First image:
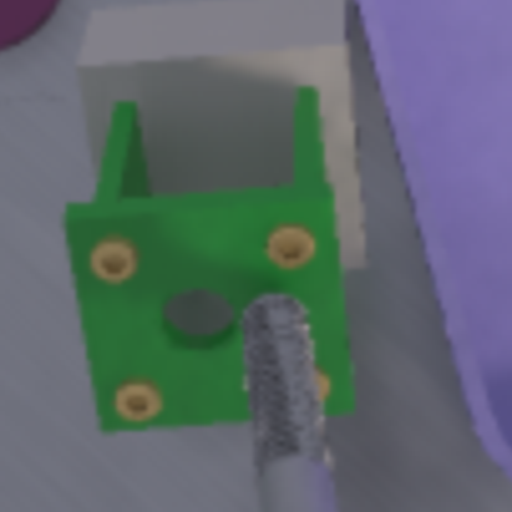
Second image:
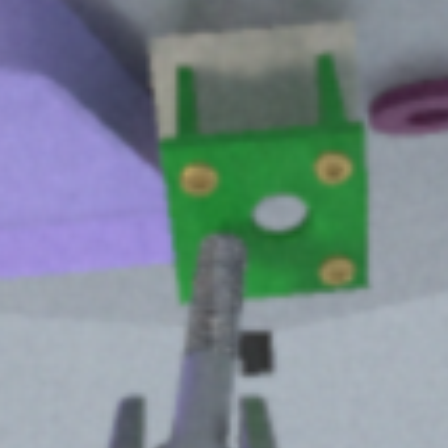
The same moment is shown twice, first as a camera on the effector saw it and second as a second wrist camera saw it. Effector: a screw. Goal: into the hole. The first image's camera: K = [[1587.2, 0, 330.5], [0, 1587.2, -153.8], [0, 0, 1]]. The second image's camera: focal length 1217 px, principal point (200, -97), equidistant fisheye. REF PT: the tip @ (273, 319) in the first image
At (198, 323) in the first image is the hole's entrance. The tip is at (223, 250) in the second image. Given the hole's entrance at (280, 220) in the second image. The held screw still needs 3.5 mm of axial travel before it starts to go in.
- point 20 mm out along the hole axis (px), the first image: (186, 442)
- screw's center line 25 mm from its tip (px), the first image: (293, 471)
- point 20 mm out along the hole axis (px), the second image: (289, 300)
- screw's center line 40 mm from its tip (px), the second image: (199, 434)
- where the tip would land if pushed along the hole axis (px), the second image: (222, 237)
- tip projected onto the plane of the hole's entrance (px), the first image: (274, 300)
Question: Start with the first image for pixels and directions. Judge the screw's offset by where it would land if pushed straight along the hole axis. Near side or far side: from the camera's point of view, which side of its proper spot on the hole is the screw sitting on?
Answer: Near side
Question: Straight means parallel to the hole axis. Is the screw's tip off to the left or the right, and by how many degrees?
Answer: The left, 6°
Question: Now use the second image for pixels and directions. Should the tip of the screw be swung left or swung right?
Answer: It should be swung left.
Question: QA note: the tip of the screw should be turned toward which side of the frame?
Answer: Left
